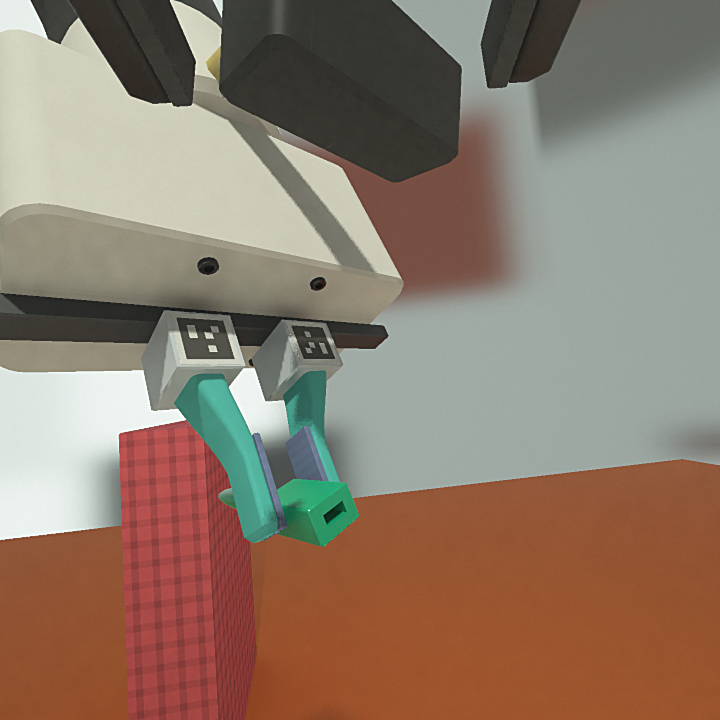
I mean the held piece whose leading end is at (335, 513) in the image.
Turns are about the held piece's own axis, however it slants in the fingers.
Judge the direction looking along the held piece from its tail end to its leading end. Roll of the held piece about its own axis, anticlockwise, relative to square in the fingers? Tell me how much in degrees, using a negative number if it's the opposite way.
-18

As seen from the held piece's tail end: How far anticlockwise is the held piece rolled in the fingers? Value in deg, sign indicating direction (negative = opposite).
-18

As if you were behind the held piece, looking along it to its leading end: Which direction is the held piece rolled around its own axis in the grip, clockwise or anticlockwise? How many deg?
18° clockwise

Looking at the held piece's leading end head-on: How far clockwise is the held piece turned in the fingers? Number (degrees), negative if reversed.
-18
